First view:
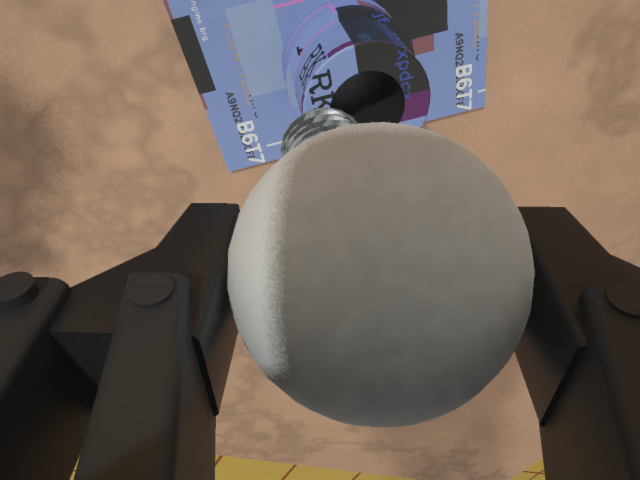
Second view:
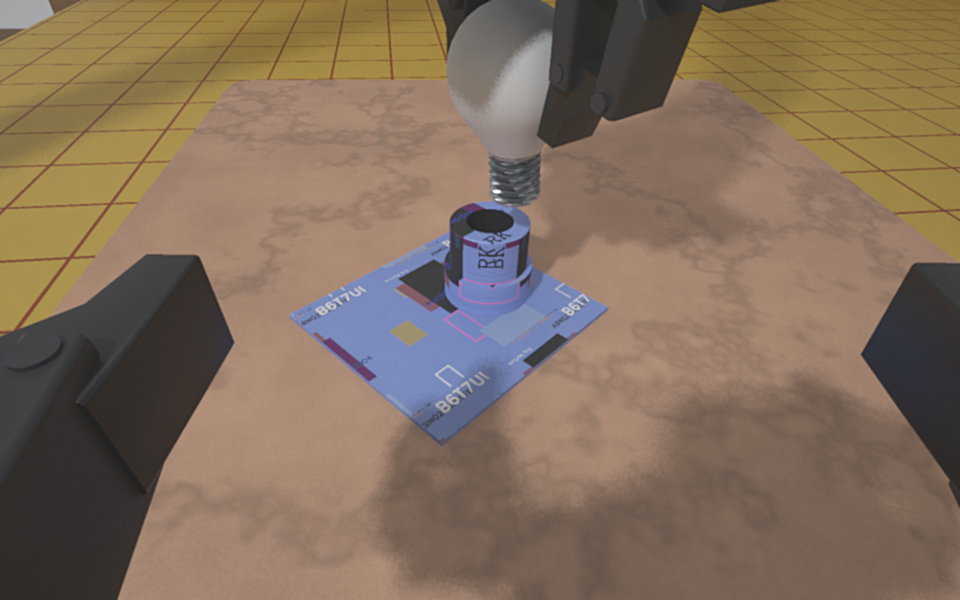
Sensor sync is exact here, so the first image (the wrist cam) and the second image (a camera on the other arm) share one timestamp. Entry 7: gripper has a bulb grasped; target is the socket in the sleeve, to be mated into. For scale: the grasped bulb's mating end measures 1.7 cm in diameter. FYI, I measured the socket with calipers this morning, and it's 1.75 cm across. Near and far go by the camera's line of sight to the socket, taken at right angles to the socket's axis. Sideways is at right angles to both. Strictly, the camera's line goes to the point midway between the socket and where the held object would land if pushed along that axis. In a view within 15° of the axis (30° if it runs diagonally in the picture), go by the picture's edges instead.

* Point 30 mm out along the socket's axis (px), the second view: (493, 141)
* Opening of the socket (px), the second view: (490, 220)
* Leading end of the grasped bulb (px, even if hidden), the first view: (321, 146)
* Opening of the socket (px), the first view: (367, 109)
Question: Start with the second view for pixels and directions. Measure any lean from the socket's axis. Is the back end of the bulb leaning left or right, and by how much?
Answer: Left, 4°
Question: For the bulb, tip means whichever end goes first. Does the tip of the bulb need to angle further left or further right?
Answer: Further left
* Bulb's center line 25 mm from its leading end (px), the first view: (350, 214)
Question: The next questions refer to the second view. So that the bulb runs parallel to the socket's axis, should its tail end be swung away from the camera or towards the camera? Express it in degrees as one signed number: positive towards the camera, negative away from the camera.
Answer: -1
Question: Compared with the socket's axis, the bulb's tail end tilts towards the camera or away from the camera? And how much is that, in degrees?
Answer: 1 degree towards
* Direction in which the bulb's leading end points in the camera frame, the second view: [0.04, 0.77, 0.64]
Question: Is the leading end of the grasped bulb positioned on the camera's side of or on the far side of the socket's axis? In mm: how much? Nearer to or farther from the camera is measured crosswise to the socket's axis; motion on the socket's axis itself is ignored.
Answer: 10 mm to the camera's side
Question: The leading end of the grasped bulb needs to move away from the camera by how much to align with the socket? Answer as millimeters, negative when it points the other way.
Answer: 10
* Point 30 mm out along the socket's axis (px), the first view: (404, 179)
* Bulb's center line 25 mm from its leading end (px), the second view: (514, 121)
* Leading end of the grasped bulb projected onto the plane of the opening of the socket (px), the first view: (310, 111)
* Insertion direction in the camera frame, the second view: [-0.03, 0.78, 0.63]
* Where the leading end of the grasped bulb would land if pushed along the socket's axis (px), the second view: (511, 237)
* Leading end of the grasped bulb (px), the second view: (514, 195)
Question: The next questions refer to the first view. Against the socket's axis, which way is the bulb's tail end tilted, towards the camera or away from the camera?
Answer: Towards
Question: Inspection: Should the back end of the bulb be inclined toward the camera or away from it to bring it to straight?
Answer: The back end should be inclined 3° away from the camera.
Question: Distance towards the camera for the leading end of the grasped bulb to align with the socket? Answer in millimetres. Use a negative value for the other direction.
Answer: -5
